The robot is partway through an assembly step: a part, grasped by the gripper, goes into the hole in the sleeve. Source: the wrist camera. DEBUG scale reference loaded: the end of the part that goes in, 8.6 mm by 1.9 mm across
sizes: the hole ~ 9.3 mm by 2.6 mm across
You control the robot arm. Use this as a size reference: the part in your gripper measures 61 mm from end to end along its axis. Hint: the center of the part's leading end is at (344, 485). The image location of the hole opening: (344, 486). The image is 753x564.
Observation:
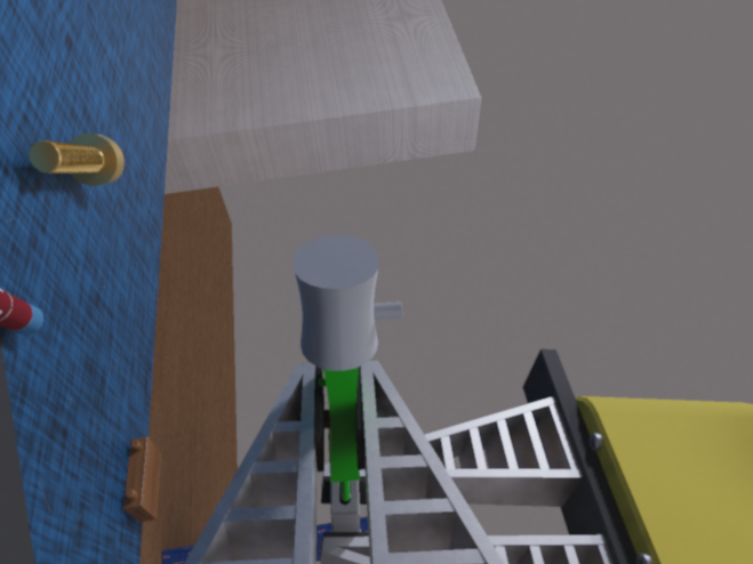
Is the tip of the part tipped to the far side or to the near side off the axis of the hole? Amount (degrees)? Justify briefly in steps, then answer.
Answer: If it were straight, the part would be seen about 30° from end-on
It's seen about 34° from end-on
Its rear end leans 34 - 30 = 4° to the far side, so its tip points to the near side
Final answer: near side, 4°
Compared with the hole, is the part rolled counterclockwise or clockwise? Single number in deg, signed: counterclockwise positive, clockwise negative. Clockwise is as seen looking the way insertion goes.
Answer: 2
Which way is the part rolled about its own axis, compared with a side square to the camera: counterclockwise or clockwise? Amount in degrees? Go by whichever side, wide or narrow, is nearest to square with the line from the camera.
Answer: counterclockwise, 2°
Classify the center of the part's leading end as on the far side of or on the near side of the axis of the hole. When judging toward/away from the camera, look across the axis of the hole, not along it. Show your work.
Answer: Tip at (344, 485), hole at (344, 486)
Gap along the axis ≈ 5.7 mm
Pushed straight in, it lands at (345, 498)
Its miss has a component of 11.1 px to the near side
Scale that way ≈ 3.86 px/mm
Offset = 11.1 / 3.86 = 2.9 mm
Final answer: near side
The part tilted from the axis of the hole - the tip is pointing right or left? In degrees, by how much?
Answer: 0°
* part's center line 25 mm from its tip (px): (341, 411)
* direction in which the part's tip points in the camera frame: [0.00, 0.77, 0.64]
